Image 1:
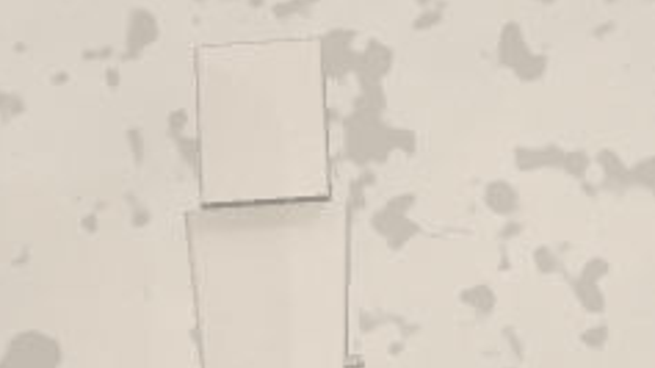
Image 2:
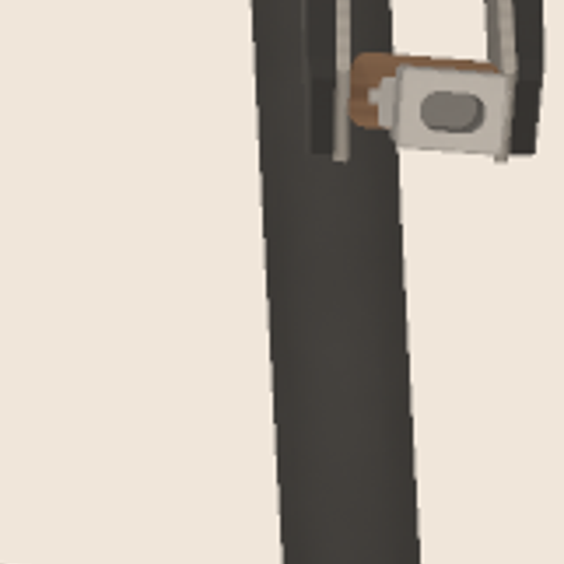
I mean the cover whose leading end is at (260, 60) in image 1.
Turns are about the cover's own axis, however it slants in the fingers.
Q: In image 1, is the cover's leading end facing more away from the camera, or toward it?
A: away
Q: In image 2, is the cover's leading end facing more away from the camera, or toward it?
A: toward
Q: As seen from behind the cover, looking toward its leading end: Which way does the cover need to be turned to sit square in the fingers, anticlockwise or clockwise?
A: clockwise
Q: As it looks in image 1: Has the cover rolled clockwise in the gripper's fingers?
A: no
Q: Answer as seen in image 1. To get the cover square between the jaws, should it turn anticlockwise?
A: no
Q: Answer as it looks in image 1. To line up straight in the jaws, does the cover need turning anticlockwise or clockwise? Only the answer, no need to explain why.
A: clockwise
